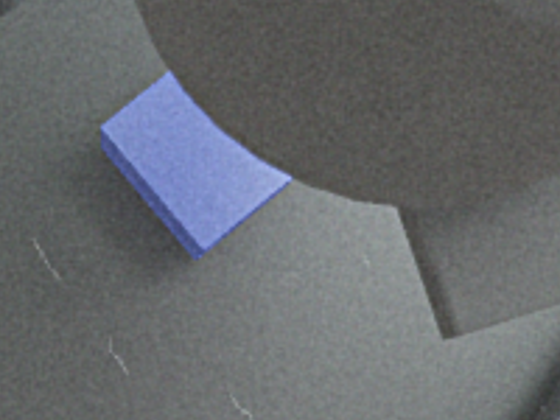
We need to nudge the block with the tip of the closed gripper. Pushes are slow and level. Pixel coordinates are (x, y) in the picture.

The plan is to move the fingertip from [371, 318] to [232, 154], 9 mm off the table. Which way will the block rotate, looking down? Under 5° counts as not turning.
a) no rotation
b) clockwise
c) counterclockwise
c
